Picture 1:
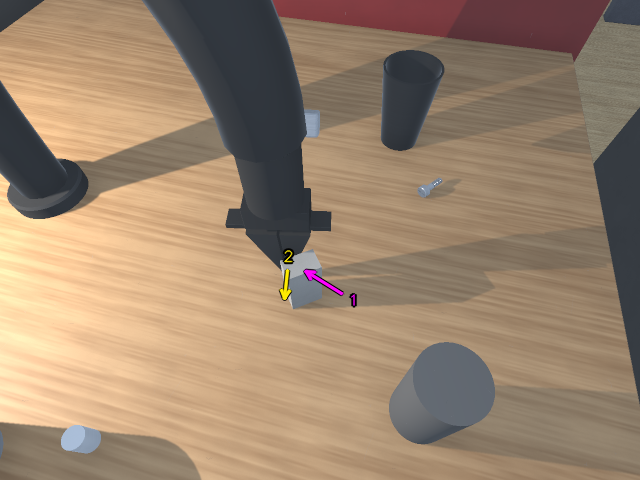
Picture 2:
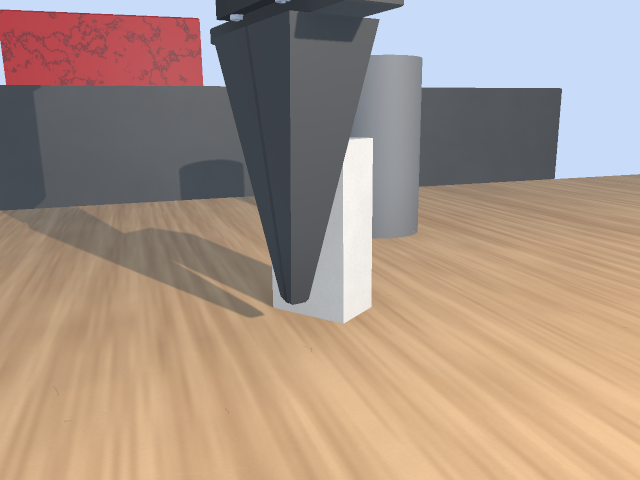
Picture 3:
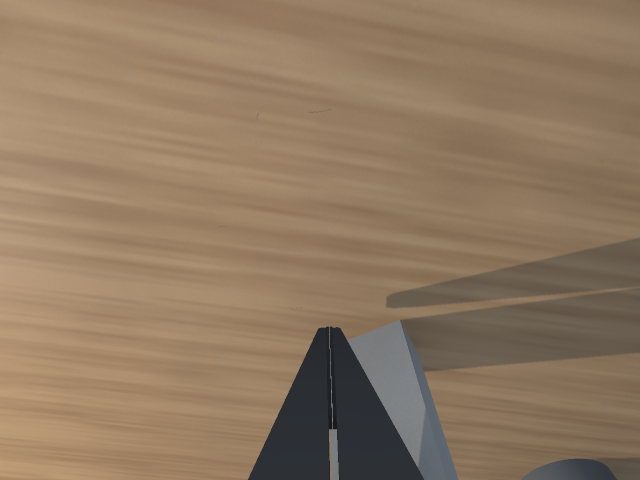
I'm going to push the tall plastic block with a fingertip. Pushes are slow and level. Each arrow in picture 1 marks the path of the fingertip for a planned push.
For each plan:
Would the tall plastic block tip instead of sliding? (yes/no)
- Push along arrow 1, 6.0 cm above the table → yes
